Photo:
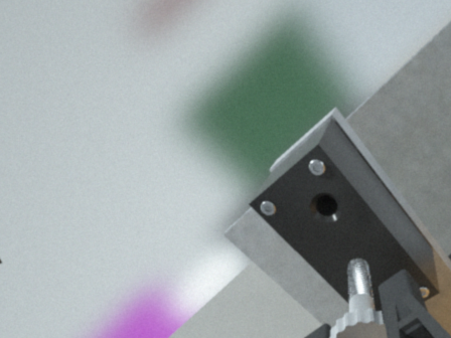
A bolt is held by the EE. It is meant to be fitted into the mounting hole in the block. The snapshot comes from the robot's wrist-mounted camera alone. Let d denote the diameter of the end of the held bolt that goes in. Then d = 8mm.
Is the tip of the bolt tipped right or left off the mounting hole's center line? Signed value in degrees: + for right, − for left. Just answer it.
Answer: -5

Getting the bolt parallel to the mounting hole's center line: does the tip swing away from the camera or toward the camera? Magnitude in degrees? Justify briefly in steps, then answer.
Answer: If it were straight, the bolt would be seen about 32° from end-on
It's seen about 27° from end-on
Its rear end leans 32 - 27 = 5° toward the camera, so its tip points away from the camera
Answer: 5° toward

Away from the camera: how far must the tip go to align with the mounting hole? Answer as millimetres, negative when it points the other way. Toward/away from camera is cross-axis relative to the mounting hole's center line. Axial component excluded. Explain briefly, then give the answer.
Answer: Tip at (358, 267), mounting hole at (326, 207)
Gap along the axis ≈ 18.5 mm
Pushed straight in, it lands at (361, 243)
Its miss has a component of 26.1 px away from the camera
Scale that way ≈ 2.32 px/mm
Offset = 26.1 / 2.32 = 11.3 mm
Answer: -11.3

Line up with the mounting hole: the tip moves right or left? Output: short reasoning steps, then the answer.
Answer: Tip at (358, 267), mounting hole at (326, 207)
Gap along the axis ≈ 18.5 mm
Pushed straight in, it lands at (361, 243)
Its miss has a component of 41.6 px right
Scale that way ≈ 2.58 px/mm
Offset = 41.6 / 2.58 = 16.1 mm
Answer: left

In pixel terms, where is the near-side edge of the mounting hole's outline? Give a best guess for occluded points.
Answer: (328, 197)

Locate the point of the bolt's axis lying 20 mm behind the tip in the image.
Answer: (360, 295)

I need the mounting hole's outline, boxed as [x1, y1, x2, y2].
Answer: [314, 197, 337, 218]

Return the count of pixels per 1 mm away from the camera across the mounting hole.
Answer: 2.5

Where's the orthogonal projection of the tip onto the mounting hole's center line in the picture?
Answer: (319, 229)
